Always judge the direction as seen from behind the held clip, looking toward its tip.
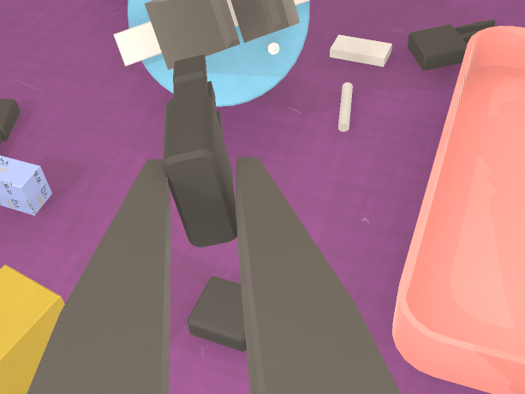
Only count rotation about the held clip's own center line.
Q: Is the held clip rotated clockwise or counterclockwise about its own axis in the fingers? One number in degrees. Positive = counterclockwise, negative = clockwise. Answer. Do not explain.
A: 14
